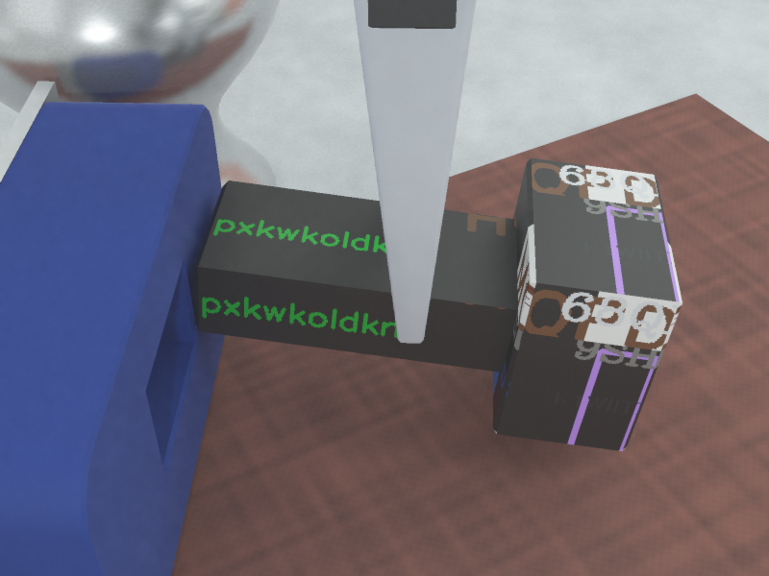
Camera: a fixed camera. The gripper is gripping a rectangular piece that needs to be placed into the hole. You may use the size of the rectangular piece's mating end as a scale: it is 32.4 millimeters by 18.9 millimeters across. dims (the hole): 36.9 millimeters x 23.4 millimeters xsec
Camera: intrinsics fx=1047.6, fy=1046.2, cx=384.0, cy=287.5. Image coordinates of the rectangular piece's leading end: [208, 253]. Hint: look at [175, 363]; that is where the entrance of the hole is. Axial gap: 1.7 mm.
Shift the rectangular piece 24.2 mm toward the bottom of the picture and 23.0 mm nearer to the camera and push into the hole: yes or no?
No. Tilt the rectangular piece's back end 6 degrees toward the top of the picture and 2 degrees nearer to the camera, pivoting on its tip. Then make that move, and push it straight in.
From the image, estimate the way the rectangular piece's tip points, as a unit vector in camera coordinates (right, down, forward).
[-0.99, -0.13, 0.00]
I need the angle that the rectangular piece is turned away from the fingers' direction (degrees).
96
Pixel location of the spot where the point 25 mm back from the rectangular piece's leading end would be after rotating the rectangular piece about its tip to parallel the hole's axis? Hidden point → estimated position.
[317, 255]
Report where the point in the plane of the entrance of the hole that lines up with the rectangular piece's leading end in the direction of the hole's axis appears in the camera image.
[201, 253]
